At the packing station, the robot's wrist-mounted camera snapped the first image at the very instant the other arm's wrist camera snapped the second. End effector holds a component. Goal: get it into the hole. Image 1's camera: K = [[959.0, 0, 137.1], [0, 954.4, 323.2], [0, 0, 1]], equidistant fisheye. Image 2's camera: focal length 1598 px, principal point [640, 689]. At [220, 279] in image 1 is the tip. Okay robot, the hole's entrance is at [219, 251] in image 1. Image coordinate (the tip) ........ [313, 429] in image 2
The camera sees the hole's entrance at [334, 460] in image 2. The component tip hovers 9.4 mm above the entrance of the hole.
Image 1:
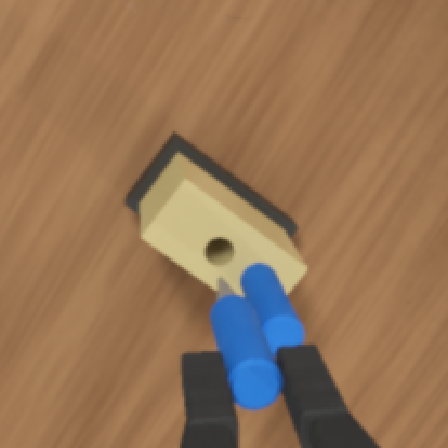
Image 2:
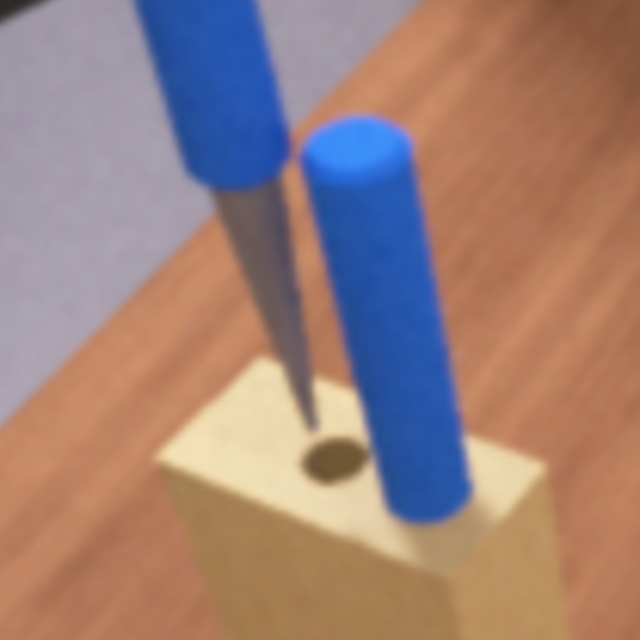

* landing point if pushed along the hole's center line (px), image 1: [217, 269]
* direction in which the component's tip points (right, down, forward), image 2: [0.06, 0.65, 0.76]
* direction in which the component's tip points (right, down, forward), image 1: [0.00, -0.30, 0.95]
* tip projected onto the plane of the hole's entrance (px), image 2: [330, 490]
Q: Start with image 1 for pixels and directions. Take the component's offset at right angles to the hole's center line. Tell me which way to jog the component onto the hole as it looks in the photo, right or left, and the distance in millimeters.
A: Right, 2 millimeters
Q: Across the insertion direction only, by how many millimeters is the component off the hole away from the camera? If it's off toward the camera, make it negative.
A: +5 mm
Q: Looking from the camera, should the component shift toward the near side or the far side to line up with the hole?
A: Near side
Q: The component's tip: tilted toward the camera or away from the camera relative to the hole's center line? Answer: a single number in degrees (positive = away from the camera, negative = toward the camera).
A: 2
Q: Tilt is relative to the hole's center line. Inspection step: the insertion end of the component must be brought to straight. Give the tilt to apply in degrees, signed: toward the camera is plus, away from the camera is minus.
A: 2°
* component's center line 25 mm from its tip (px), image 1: [229, 305]
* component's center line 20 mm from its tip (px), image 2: [271, 277]
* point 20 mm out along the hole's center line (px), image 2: [297, 324]
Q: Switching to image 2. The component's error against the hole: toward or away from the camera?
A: Toward
